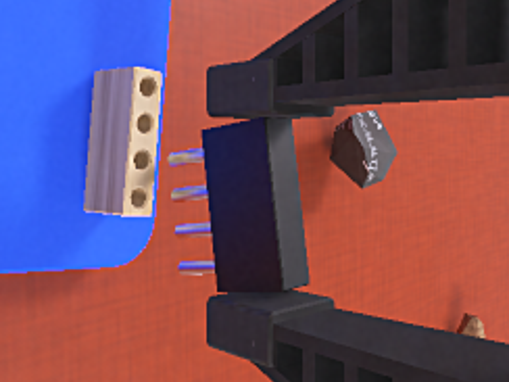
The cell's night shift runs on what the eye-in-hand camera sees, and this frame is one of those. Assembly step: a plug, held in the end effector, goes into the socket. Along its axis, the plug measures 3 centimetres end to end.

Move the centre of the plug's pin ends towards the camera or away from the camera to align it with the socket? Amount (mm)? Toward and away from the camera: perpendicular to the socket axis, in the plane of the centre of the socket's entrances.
8.3 mm towards
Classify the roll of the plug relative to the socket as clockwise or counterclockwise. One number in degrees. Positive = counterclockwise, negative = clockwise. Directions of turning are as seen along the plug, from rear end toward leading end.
5
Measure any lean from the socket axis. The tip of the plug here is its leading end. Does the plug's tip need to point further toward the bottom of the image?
No
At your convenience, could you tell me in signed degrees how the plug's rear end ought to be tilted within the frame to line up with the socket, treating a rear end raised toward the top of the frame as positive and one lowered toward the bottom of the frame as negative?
-8°
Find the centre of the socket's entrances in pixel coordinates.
(144, 142)
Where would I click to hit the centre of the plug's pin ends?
(178, 213)
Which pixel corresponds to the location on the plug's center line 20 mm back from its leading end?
(246, 206)
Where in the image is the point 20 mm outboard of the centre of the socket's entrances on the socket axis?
(210, 142)
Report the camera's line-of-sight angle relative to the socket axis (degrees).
40
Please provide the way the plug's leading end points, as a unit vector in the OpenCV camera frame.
[-0.77, 0.14, 0.63]
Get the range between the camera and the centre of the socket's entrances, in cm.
14.3 cm
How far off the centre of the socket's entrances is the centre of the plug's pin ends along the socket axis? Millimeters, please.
3.2 mm
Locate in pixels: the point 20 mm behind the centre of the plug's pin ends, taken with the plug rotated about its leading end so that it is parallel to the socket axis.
(246, 220)
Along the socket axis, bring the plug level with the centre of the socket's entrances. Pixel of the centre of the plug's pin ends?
(168, 212)
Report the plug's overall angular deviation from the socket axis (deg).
8
